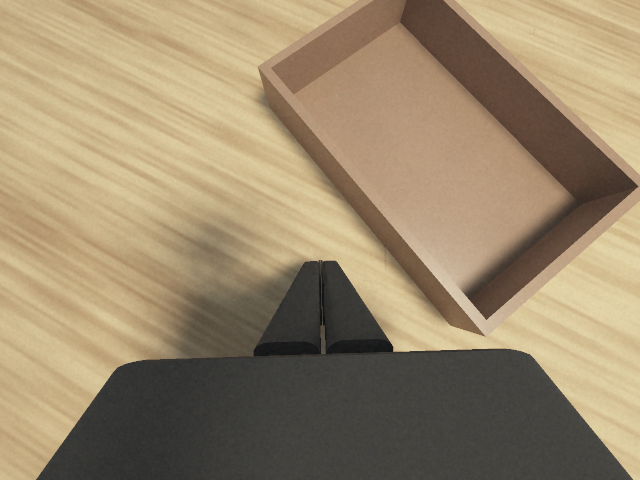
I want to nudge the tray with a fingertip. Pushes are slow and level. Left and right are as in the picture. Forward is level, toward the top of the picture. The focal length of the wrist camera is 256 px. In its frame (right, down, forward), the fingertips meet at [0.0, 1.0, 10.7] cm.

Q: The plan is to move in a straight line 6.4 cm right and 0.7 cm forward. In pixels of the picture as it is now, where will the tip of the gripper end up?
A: [472, 248]

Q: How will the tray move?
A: It slides, and turns counterclockwise by about 20° (seen from above).

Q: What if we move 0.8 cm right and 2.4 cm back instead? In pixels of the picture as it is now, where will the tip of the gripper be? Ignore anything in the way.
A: [340, 323]
